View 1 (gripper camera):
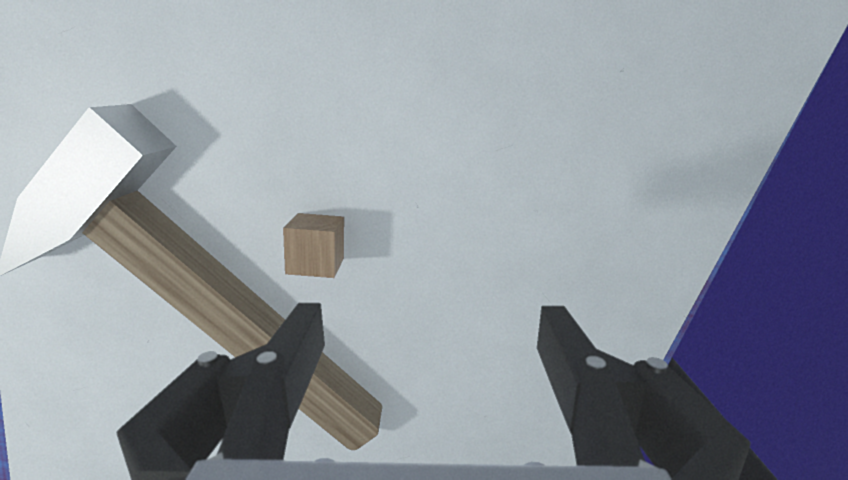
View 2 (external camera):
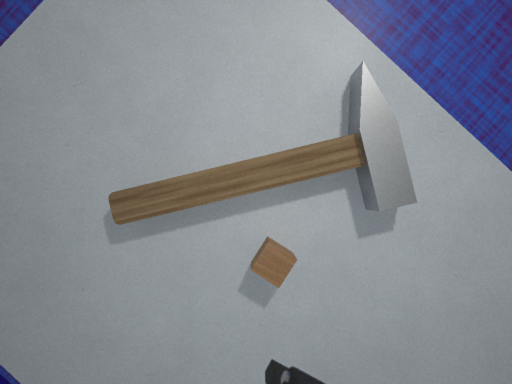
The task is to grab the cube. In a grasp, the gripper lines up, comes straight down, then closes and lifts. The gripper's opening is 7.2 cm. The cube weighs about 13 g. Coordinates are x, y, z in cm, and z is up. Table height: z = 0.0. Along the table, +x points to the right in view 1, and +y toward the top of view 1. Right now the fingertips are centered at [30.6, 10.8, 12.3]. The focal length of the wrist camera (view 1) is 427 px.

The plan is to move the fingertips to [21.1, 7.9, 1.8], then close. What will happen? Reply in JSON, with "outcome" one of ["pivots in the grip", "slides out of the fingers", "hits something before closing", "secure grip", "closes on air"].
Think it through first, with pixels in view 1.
Open fingertips: [209, 270] and [330, 272]
Their height above the table: 1.8 cm
Way in: a finger hits the cube at [334, 265].
Answer: {"outcome": "hits something before closing"}

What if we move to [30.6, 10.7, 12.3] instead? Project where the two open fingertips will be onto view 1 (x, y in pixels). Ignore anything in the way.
[323, 328] and [538, 330]

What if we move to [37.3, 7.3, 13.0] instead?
[520, 425] and [730, 429]

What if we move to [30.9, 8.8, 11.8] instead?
[340, 366] and [539, 369]

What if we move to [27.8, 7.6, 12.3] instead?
[252, 400] and [451, 403]

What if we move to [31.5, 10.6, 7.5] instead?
[370, 270] and [533, 272]

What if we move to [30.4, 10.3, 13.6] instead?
[308, 360] and [540, 364]

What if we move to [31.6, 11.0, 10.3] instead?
[361, 291] and [553, 293]

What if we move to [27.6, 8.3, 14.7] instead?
[211, 438] and [448, 443]
